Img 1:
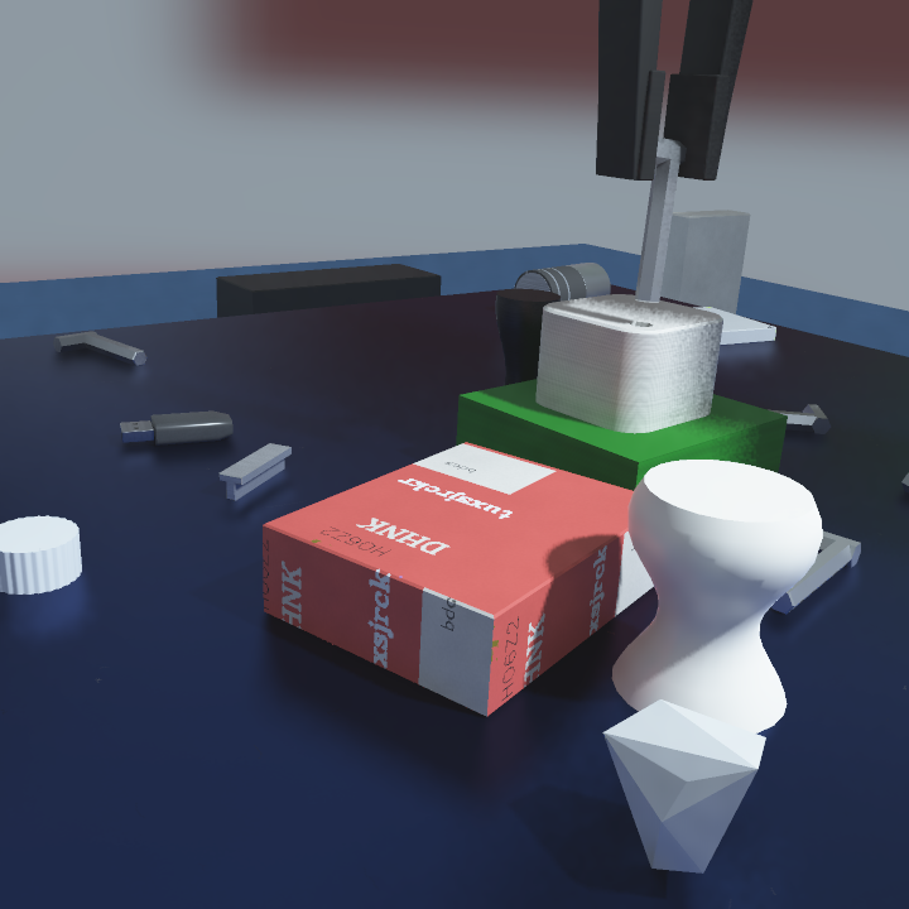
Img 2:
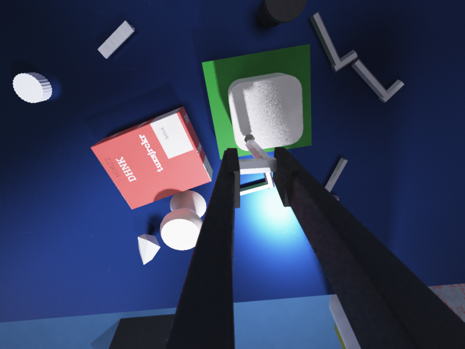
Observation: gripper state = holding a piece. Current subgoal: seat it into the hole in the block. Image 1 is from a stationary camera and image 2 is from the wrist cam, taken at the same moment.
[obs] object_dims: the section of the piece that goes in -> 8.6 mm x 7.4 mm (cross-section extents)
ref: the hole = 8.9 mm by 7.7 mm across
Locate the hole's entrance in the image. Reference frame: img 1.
(640, 324)
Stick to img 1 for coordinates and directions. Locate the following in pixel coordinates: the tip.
(646, 301)
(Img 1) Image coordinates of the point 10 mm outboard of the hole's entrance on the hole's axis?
(644, 295)
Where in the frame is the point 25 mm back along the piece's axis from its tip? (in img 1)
(657, 226)
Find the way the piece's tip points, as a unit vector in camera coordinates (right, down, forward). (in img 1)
[-0.10, 0.97, 0.22]
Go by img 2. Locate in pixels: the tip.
(250, 144)
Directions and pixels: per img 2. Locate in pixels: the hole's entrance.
(249, 139)
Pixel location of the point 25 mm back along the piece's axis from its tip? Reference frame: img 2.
(258, 153)
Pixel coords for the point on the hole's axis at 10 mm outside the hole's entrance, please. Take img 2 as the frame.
(250, 143)
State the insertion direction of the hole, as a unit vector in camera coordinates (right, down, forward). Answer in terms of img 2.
[-0.03, -0.43, 0.90]
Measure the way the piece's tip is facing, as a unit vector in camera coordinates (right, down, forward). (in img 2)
[-0.14, -0.35, 0.92]
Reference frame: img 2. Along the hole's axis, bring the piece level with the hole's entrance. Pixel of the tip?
(249, 141)
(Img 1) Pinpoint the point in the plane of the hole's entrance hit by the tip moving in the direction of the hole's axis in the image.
(644, 325)
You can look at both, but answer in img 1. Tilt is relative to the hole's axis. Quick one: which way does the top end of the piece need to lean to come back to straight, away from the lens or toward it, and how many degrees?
Toward the lens, 8°
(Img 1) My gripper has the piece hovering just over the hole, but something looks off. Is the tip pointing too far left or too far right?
Too far left.
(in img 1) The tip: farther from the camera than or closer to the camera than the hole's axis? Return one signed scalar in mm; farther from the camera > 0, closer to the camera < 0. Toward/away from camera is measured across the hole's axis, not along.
-1.1
